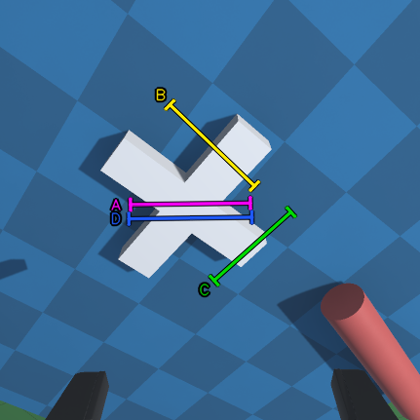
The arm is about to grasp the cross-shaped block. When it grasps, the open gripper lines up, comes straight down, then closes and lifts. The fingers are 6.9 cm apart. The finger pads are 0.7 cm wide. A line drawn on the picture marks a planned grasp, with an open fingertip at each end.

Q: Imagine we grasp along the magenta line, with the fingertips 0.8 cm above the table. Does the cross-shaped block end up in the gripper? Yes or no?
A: Yes
